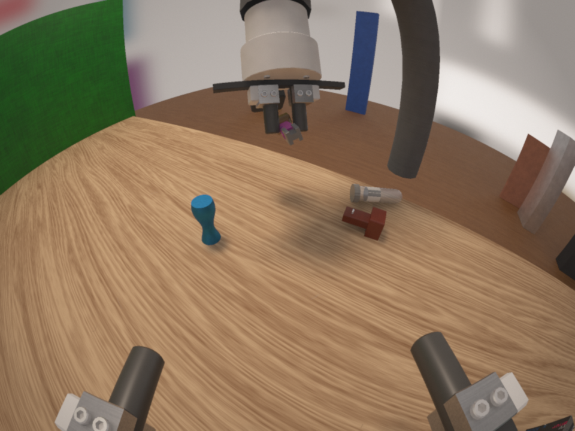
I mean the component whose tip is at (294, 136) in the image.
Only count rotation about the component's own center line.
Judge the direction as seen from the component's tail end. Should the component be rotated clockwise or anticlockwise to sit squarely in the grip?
Anticlockwise
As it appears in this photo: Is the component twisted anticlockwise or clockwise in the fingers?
Anticlockwise
